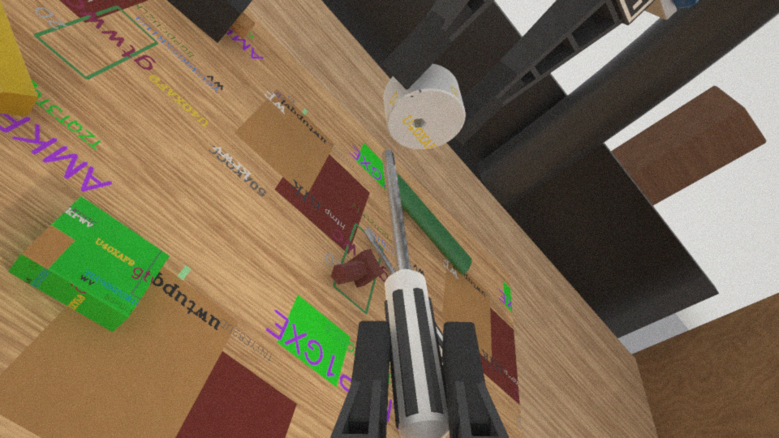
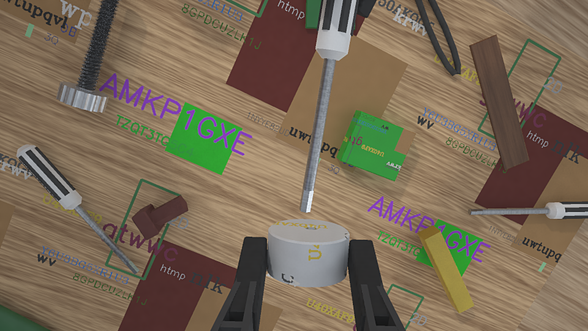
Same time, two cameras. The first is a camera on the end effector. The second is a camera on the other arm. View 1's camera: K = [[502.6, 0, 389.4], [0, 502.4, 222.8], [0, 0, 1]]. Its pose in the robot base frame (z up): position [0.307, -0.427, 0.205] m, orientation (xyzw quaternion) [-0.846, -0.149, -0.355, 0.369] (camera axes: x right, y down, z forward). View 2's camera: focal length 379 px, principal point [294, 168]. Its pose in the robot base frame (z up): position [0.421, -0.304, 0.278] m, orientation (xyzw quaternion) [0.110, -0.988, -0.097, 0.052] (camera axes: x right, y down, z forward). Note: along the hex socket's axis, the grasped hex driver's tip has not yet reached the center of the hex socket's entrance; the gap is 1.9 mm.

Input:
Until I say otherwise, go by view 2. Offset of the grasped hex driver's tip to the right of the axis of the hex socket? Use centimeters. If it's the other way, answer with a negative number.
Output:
-0.32
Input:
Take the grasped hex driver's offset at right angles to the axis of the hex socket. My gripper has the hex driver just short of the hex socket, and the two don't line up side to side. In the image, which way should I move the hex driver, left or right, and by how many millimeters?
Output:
Right, 3.2 mm
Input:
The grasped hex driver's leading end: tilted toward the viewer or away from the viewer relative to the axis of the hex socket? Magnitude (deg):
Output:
Away, 5°
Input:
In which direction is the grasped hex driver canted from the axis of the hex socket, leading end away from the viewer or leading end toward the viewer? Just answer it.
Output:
Away
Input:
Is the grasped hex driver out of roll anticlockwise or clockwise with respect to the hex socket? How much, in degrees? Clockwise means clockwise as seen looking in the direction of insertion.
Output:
Clockwise, 11°
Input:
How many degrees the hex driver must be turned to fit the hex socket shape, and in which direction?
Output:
11° counterclockwise
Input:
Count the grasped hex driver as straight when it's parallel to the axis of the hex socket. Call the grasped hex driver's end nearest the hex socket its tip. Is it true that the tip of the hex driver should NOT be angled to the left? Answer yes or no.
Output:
yes
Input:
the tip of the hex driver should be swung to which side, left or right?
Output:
right
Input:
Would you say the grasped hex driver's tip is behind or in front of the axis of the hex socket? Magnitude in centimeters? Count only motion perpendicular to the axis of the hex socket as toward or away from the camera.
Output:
Behind, 1.77 cm
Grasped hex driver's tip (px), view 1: [387, 153]
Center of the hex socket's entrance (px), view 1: [418, 124]
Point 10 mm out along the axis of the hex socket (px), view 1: [421, 141]
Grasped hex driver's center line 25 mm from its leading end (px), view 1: [393, 193]
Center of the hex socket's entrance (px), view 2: [311, 227]
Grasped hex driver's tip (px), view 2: [304, 211]
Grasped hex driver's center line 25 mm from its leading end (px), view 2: [313, 155]
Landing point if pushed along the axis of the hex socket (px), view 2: [304, 215]
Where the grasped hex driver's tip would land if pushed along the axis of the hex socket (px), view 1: [387, 150]
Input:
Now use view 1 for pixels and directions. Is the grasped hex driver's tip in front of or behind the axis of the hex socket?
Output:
Behind
